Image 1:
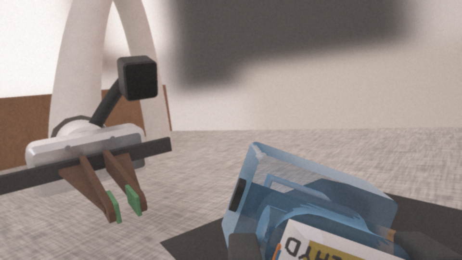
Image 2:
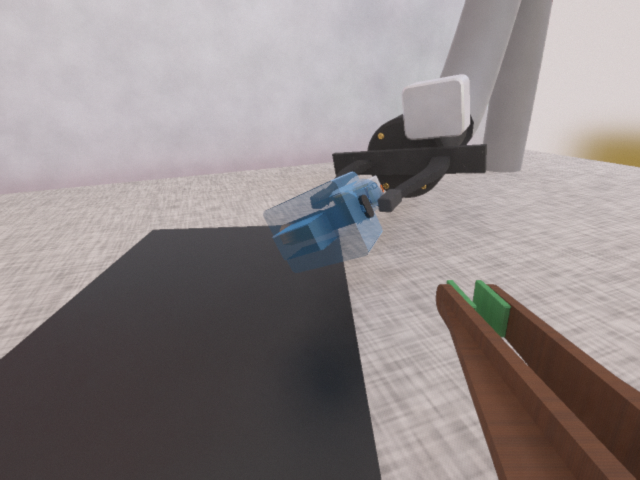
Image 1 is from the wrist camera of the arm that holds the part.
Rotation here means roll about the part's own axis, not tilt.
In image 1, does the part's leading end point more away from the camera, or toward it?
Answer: away
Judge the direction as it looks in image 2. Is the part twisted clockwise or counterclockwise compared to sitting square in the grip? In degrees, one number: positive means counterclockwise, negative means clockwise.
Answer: 20.3
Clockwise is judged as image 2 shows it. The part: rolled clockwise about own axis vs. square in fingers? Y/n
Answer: no
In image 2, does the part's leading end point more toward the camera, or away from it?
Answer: toward
